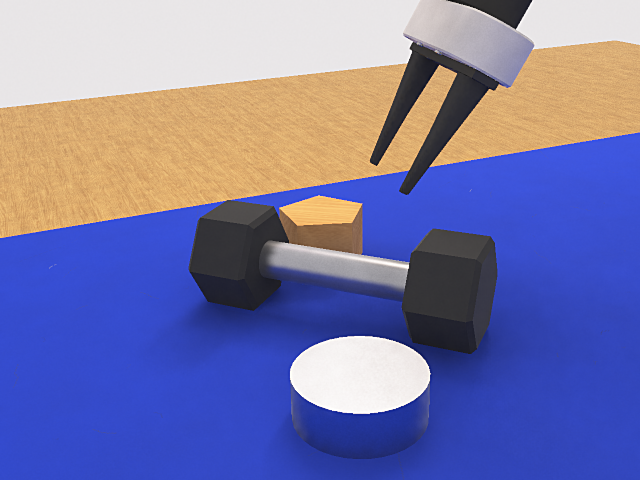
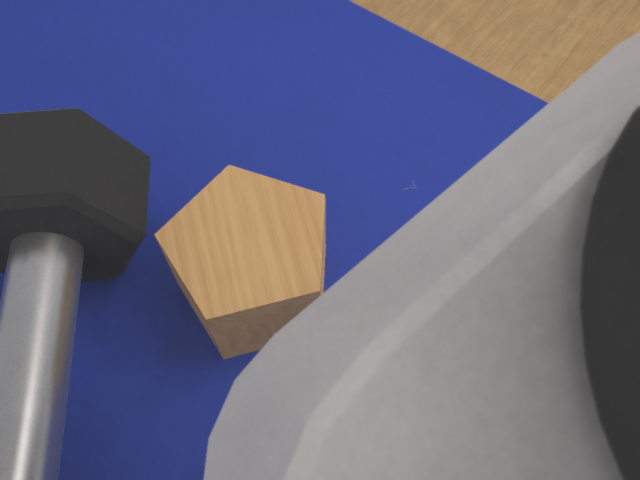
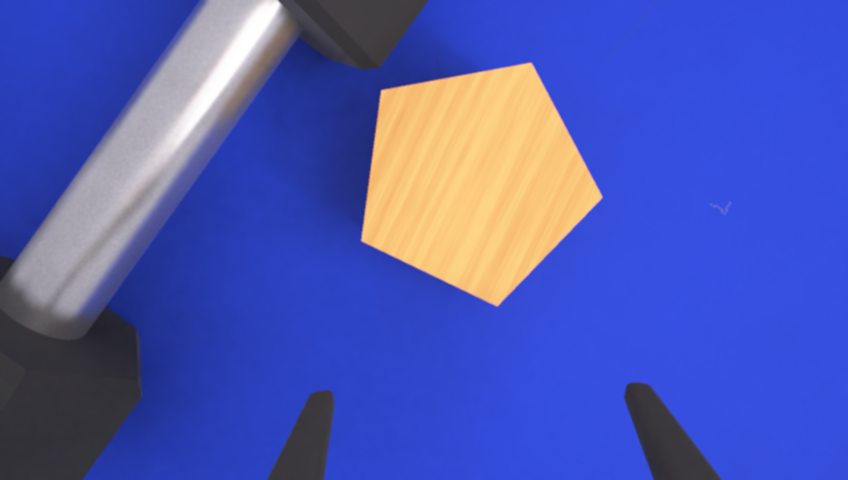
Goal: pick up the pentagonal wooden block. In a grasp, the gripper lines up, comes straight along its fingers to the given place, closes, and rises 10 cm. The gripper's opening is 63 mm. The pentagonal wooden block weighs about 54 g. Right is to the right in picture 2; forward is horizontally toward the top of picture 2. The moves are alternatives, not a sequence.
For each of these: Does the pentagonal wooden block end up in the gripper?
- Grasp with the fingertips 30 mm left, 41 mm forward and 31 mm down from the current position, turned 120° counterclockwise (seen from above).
Yes.
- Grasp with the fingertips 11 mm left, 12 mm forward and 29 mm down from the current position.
No.
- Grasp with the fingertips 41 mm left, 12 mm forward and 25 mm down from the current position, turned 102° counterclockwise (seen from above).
No.
